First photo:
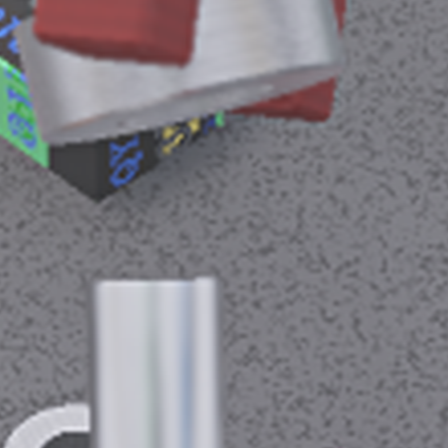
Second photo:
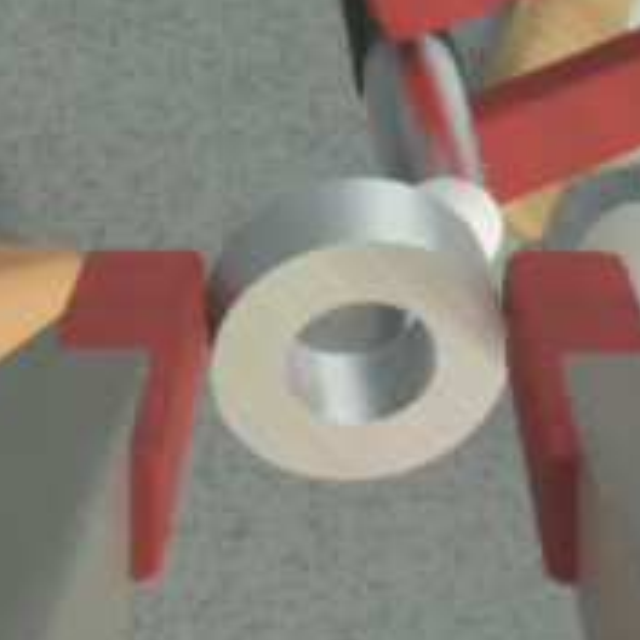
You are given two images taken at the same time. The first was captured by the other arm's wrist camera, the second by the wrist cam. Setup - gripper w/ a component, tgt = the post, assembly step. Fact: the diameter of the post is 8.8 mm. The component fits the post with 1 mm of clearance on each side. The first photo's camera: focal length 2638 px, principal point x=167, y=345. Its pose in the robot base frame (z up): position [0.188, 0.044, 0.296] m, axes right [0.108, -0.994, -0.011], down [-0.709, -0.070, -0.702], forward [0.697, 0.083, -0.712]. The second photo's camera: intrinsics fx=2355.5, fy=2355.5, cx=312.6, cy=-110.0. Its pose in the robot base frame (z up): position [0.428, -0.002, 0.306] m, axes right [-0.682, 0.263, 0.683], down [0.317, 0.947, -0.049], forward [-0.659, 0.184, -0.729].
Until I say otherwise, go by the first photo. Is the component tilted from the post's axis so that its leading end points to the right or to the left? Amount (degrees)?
right, 12 deg

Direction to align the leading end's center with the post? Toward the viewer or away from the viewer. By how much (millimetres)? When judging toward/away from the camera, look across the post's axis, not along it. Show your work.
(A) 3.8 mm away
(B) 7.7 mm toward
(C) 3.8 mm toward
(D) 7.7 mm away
The first photo: leading end at x=194, y=106, post at x=154, y=281
The second photo: leading end at x=348, y=295, post at x=445, y=230
Let g be the gap along the axis, d the offset away from the first photo's camera, and s the offset to the right in the first photo
s ≈ 2.9 mm
In the first photo it looks 11.6 mm out along the axis: 1.0 g = 11.6
In the second photo it looks -8.0 mm across the axis (right is positive): -0.99 d - 0.12 s = -8.0
Solving: g = 11.6 mm, d = 7.7 mm
=> B

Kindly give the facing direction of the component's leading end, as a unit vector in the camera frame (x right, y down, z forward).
[0.24, 0.97, 0.01]

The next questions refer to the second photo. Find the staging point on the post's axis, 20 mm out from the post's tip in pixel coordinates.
x=473, y=347

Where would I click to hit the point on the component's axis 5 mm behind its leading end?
x=356, y=339

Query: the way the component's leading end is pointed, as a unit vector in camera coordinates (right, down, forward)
[-0.10, -0.46, 0.88]

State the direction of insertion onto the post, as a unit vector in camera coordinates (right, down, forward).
[-0.04, -0.27, 0.96]

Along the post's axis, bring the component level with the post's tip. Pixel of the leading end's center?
x=340, y=231

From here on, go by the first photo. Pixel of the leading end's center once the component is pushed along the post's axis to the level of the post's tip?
x=198, y=280
